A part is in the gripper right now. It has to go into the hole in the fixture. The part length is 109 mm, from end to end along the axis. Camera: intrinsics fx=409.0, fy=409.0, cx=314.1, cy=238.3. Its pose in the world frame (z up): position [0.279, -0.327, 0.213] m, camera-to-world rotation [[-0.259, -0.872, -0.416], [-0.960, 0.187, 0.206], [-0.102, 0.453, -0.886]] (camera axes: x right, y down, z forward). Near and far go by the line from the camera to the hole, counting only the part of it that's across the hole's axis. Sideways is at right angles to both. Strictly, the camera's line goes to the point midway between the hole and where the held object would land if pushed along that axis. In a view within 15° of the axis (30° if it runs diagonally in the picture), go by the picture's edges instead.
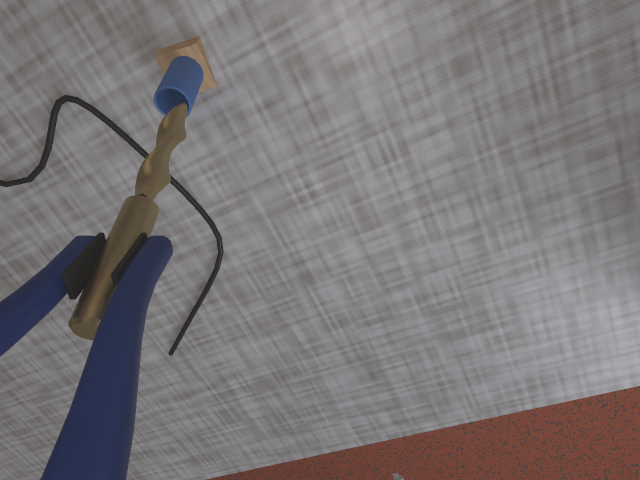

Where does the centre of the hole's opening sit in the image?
[172, 103]

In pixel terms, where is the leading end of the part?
[180, 113]

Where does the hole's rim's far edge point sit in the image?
[167, 115]

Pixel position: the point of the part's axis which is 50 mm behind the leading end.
[150, 187]

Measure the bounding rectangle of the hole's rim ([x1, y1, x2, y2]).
[156, 88, 188, 117]

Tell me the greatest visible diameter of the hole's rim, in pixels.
35 px

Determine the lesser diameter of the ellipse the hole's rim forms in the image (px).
26 px

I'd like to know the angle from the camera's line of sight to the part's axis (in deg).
35°

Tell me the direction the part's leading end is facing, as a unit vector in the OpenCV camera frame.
[0.00, -0.74, 0.67]

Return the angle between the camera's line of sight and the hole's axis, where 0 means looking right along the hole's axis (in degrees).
34°

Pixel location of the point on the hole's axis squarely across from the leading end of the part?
[168, 113]

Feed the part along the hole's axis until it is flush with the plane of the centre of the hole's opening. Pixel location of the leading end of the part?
[184, 103]

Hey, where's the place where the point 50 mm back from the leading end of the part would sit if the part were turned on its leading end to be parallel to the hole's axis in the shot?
[150, 187]

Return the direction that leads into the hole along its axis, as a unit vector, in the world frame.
[0.37, 0.00, -0.93]

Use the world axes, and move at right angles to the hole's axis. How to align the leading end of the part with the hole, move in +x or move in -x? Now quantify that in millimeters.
+x, 1.4 mm

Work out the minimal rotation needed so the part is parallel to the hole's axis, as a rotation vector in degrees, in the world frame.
[0, 0, 0]

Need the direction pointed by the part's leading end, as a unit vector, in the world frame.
[0.37, 0.00, -0.93]
